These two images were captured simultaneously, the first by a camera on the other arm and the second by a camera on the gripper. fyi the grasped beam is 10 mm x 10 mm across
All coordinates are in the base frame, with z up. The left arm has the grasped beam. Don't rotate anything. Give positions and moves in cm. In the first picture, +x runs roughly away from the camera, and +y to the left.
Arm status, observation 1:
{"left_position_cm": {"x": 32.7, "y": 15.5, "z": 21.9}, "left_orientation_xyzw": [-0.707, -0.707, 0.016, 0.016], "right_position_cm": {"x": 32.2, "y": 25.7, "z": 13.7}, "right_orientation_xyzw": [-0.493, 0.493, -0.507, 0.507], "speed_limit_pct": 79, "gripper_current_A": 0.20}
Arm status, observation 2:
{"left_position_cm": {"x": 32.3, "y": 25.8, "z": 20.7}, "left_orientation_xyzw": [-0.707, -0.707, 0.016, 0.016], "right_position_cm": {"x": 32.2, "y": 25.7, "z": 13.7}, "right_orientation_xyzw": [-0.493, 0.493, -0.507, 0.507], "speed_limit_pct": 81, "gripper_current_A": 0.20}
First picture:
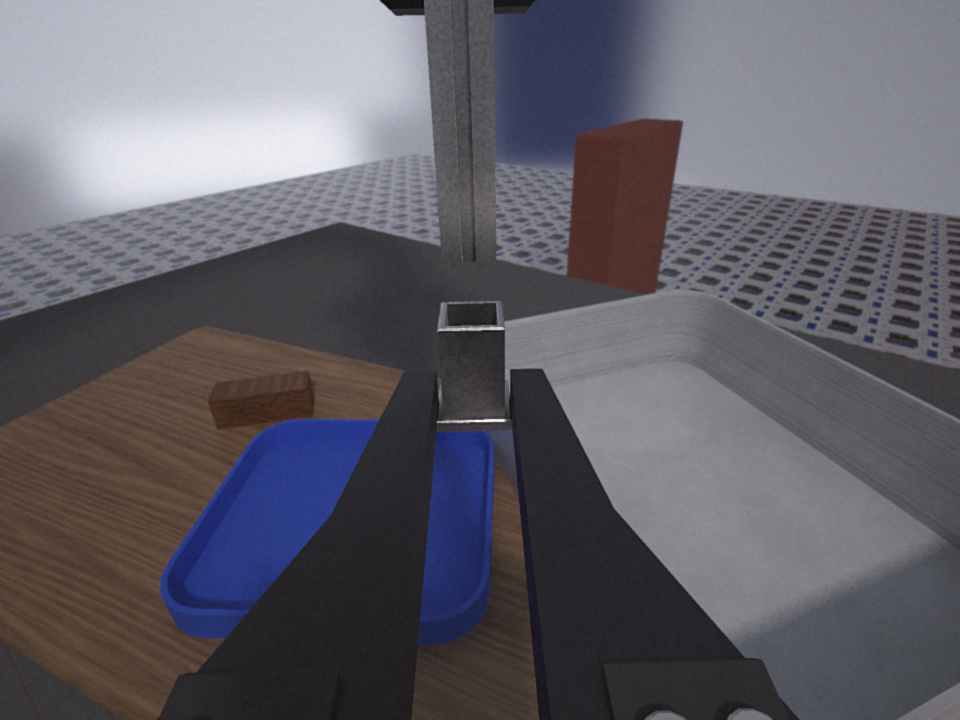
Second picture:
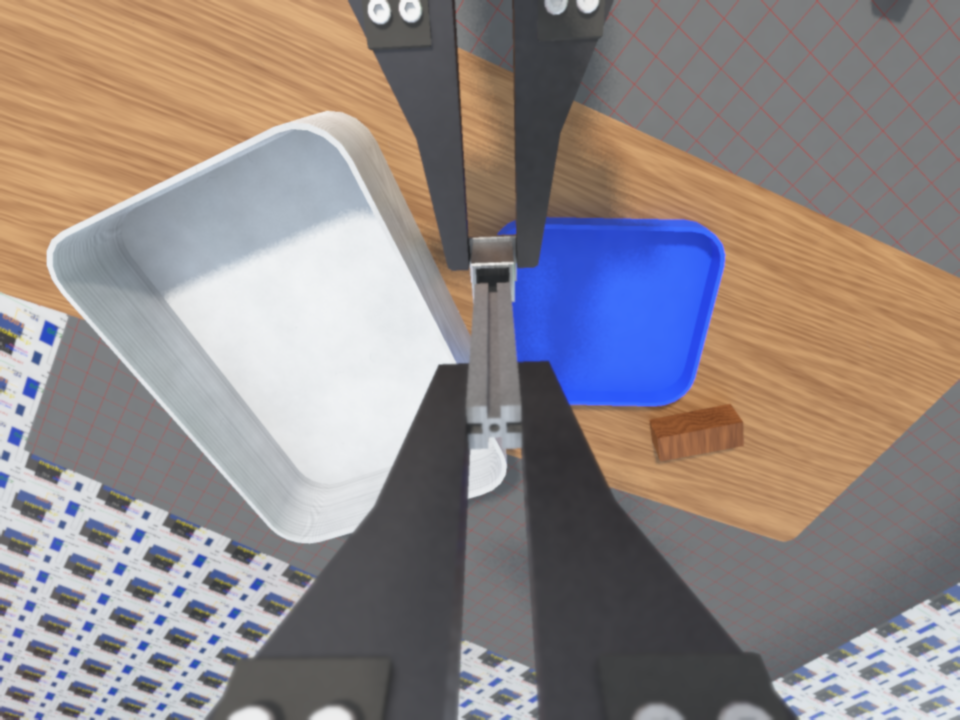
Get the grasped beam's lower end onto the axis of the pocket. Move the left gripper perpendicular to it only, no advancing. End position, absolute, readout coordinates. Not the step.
{"x": 32.3, "y": 25.8, "z": 20.7}
